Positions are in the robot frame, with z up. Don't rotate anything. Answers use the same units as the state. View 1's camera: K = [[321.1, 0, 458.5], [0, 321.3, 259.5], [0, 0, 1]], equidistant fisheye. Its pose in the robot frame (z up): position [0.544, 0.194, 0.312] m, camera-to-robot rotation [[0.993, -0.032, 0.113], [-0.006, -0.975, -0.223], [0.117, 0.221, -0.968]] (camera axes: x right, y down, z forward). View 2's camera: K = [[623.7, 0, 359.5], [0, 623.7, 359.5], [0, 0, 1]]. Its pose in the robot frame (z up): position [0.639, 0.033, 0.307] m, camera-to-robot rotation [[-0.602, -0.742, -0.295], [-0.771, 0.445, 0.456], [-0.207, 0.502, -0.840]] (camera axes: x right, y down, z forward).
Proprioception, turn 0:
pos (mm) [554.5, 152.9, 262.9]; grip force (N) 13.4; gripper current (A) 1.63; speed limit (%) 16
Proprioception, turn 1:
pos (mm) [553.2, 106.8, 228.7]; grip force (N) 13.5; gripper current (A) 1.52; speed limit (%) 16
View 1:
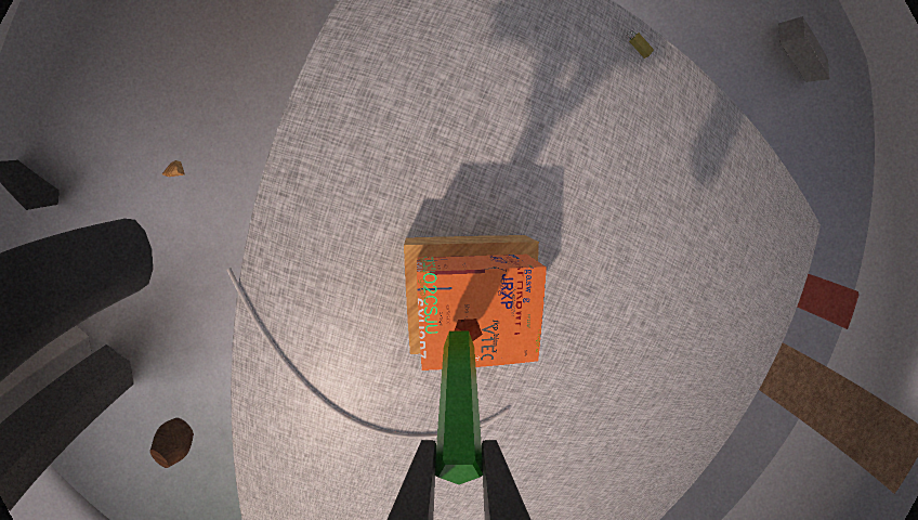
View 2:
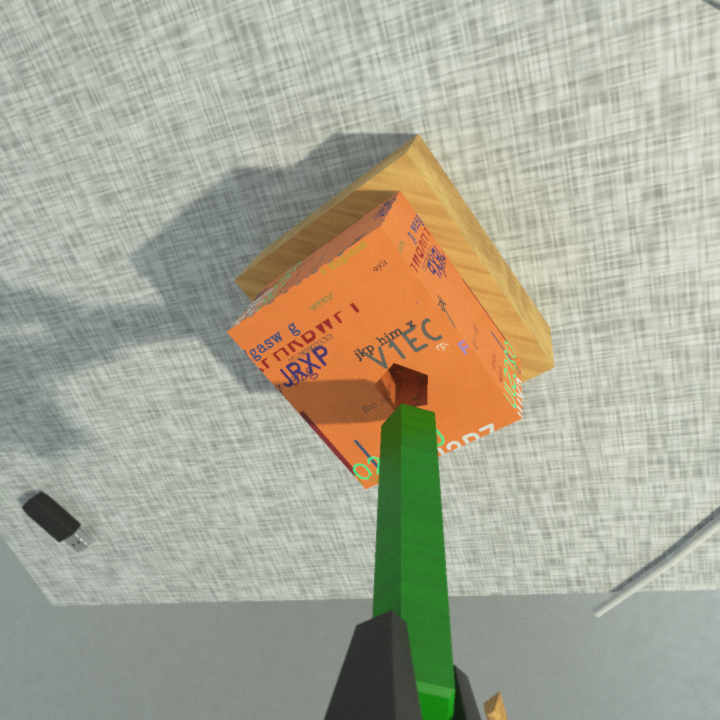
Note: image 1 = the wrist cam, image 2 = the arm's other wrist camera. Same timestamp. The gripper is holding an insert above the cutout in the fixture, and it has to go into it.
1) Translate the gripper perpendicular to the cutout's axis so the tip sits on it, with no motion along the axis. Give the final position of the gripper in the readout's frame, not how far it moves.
[559.4, 107.0, 228.7]
